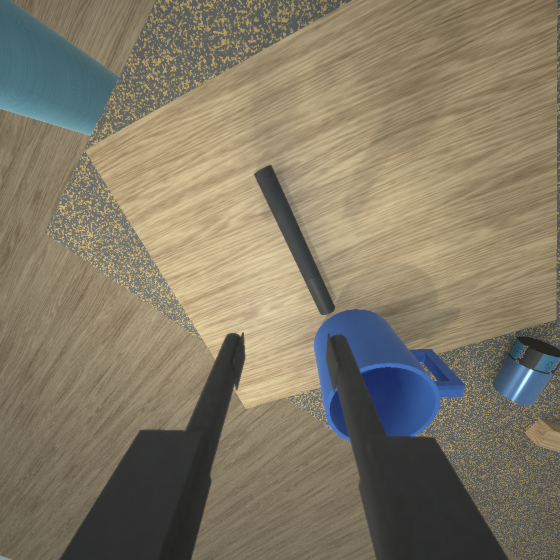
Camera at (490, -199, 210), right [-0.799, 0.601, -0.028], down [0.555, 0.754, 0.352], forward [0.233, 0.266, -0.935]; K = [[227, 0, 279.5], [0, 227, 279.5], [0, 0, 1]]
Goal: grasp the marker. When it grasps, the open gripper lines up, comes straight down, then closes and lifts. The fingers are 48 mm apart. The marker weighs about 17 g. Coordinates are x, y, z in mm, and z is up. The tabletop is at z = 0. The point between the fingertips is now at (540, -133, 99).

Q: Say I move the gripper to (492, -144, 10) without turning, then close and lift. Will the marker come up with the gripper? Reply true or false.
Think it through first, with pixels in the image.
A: Open fingertips: (295, 248) and (350, 248)
Their height above the table: 10 mm
Way in: a finger hits the marker at (295, 241).
Answer: false

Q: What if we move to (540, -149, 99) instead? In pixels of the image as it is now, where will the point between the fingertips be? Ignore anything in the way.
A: (268, 326)

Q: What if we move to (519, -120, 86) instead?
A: (324, 331)

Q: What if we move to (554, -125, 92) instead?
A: (274, 358)

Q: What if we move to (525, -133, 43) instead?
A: (301, 292)
